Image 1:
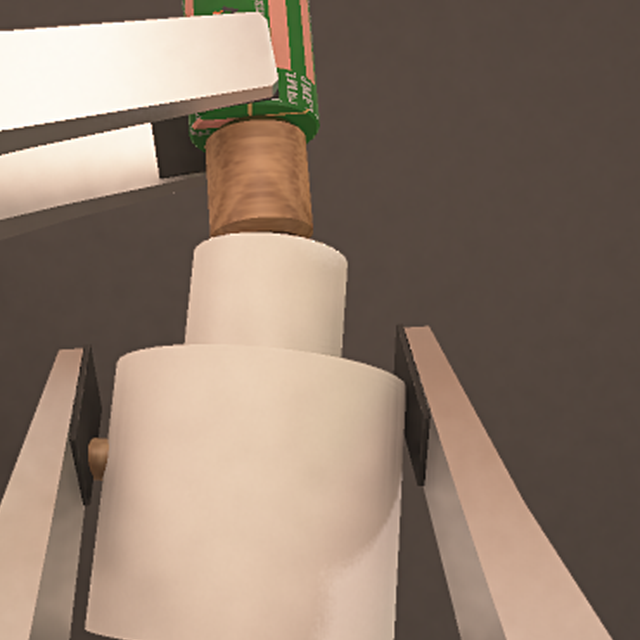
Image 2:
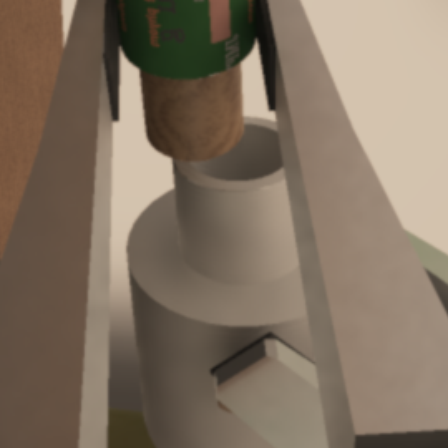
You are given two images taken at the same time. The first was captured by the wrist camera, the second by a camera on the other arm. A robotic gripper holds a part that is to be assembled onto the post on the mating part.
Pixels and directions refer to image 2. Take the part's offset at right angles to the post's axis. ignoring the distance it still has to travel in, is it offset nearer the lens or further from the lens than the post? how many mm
further from the lens, 1.3 mm
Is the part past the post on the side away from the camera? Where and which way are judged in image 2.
Yes
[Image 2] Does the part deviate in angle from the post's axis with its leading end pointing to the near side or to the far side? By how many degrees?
9 degrees to the far side
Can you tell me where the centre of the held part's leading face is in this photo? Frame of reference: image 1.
(270, 259)
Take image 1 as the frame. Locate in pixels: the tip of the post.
(262, 245)
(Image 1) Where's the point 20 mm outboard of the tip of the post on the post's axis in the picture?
(269, 342)
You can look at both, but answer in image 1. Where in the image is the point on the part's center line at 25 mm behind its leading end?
(259, 389)
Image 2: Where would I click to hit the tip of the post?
(195, 134)
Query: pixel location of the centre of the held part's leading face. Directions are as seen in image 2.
(239, 150)
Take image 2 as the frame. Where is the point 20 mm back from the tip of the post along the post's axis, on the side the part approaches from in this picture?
(199, 205)
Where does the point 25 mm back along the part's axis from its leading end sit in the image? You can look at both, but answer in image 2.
(243, 246)
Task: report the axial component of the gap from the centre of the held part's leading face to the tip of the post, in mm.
6.0
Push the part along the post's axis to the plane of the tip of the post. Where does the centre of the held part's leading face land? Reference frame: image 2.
(238, 128)
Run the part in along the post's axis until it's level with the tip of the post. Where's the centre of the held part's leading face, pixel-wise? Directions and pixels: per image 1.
(268, 228)
